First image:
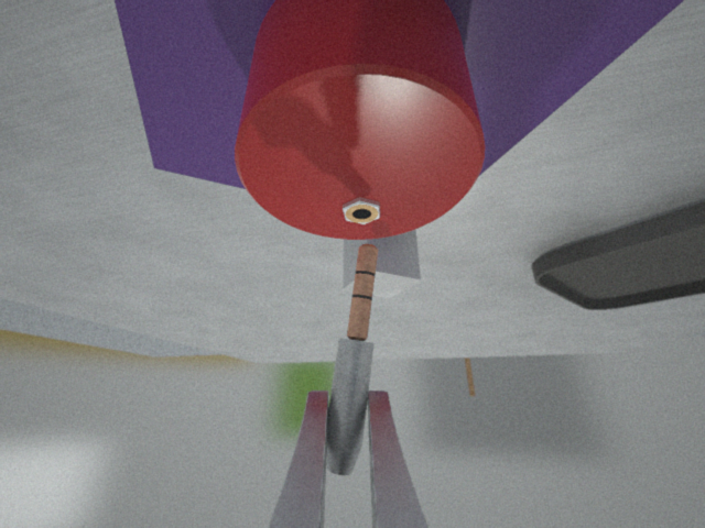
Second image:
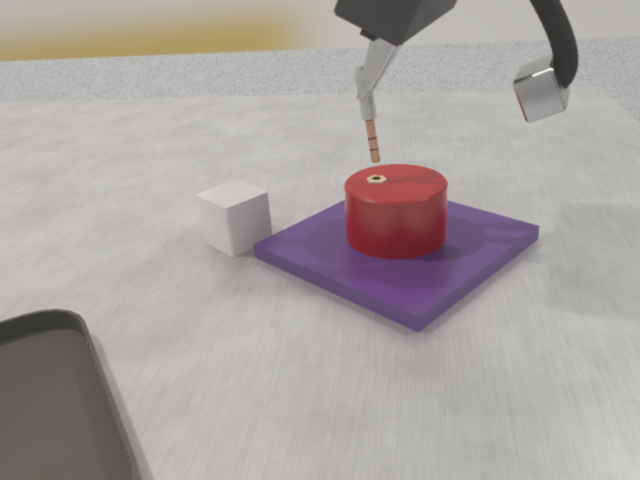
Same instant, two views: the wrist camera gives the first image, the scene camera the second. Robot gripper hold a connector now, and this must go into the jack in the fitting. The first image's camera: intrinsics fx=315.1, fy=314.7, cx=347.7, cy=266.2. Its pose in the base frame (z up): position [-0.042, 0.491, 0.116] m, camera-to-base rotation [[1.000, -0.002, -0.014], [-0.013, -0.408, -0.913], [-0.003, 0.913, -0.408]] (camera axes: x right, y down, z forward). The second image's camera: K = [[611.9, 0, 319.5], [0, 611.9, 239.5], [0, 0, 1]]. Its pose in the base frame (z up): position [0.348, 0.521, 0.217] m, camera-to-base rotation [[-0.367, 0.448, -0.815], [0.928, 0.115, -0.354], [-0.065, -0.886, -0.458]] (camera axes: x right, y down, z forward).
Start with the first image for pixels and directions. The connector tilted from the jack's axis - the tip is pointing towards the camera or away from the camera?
towards
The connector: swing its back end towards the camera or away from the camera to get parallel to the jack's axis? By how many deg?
10° towards
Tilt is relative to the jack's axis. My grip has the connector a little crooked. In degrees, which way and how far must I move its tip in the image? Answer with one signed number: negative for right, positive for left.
8°
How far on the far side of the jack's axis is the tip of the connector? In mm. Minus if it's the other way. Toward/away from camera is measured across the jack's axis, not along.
-0.7
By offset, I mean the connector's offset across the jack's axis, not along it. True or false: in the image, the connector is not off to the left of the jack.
True
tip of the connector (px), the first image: (368, 246)
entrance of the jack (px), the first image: (361, 214)
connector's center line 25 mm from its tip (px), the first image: (358, 323)
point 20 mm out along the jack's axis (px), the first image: (362, 267)
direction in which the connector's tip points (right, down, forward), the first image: [0.14, -0.96, 0.23]
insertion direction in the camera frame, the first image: [0.00, -0.91, 0.41]
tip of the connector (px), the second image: (376, 162)
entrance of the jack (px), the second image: (376, 178)
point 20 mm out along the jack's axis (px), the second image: (375, 151)
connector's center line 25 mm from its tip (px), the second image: (370, 126)
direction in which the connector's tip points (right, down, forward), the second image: [0.18, 0.95, 0.27]
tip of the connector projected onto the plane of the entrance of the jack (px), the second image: (376, 179)
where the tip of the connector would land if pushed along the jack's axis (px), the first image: (367, 212)
